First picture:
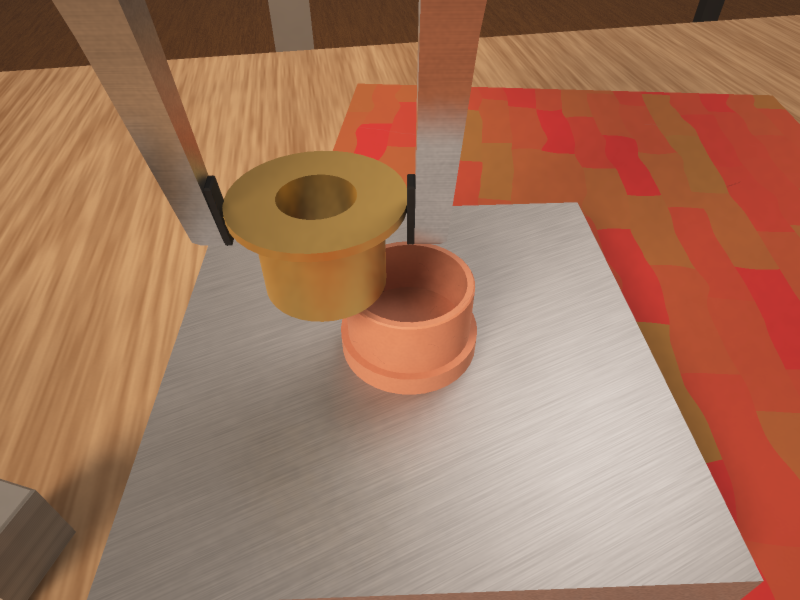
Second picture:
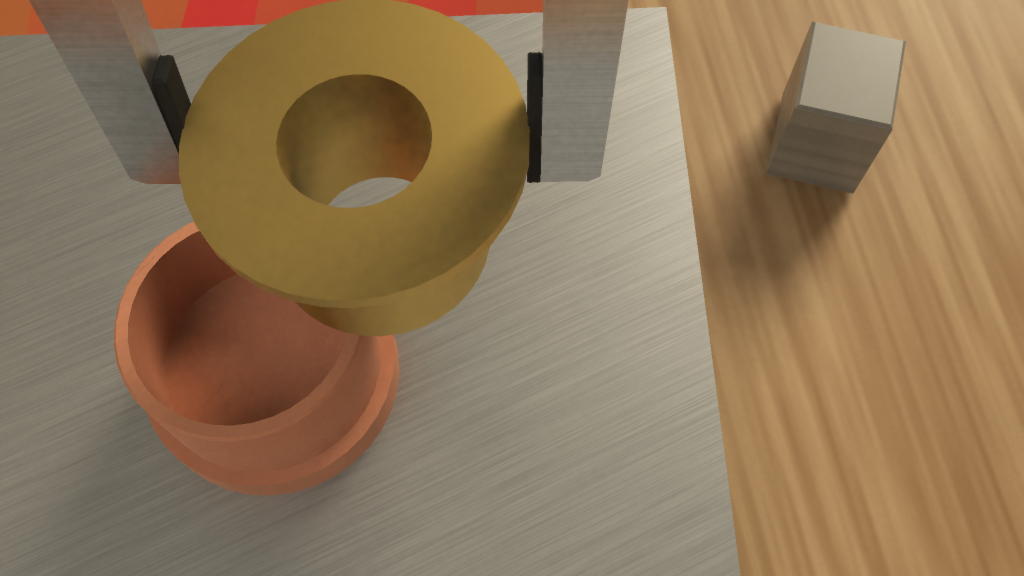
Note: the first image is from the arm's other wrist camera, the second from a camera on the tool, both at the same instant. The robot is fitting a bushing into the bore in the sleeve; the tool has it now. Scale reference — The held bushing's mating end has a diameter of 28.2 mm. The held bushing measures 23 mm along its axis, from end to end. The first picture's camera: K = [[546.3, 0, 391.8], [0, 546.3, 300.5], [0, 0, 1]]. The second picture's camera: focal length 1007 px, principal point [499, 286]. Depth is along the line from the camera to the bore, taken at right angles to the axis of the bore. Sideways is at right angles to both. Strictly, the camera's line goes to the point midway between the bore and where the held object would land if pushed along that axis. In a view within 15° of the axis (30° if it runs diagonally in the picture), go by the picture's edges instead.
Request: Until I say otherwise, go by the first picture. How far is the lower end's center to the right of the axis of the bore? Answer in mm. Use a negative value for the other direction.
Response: -20.2
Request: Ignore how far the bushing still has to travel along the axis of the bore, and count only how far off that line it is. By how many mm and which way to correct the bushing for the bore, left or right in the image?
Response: 20.2 mm right
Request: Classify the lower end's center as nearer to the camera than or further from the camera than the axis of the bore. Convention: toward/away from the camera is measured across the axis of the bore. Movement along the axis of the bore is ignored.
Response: Nearer
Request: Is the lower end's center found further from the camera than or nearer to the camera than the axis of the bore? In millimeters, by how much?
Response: Nearer, 6.7 mm
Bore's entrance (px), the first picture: [409, 280]
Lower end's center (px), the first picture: [326, 278]
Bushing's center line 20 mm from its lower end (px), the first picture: [317, 207]
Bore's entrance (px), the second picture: [239, 317]
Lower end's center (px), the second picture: [381, 234]
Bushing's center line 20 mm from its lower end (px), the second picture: [358, 152]
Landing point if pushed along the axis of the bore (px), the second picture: [389, 260]
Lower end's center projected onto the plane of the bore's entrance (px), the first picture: [329, 303]
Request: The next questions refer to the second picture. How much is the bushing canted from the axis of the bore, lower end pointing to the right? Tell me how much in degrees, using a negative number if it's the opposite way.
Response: 0
